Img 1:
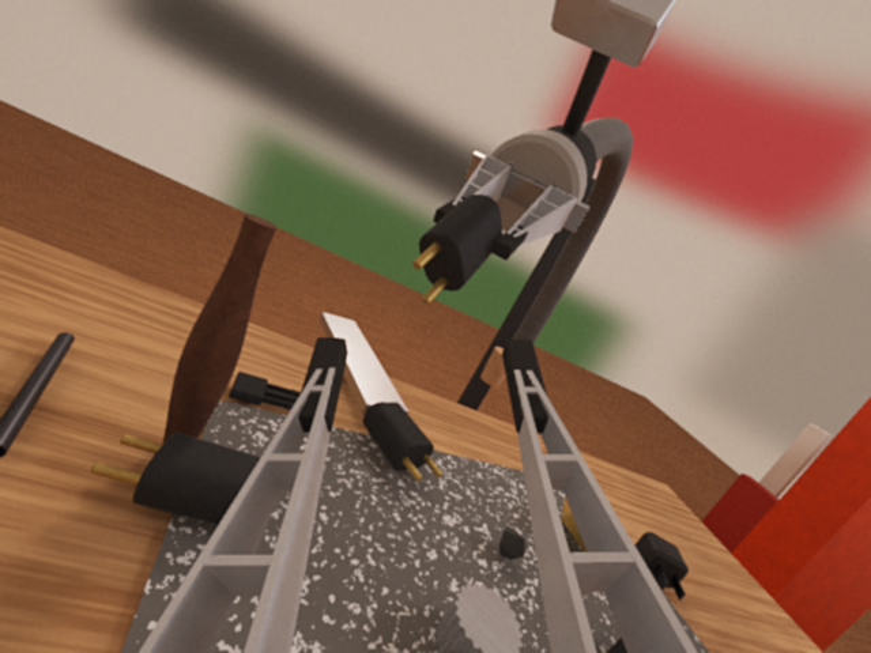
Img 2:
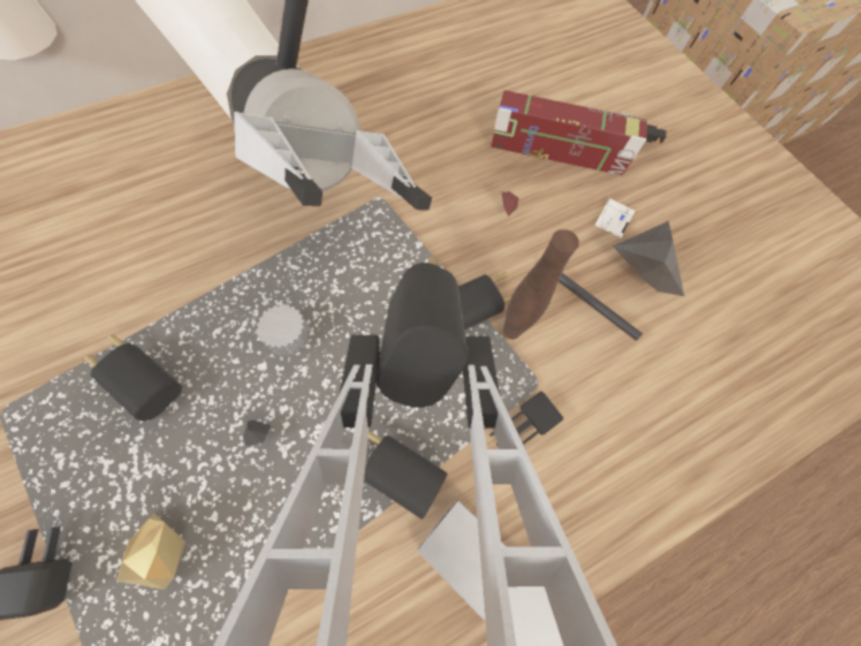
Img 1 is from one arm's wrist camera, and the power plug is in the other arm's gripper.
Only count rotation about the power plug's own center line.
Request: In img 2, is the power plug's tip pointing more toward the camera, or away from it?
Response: away
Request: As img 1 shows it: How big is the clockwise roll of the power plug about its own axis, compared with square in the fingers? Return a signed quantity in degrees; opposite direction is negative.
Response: -25
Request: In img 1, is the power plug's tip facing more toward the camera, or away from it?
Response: toward
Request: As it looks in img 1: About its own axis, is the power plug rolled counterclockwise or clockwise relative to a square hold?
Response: counterclockwise
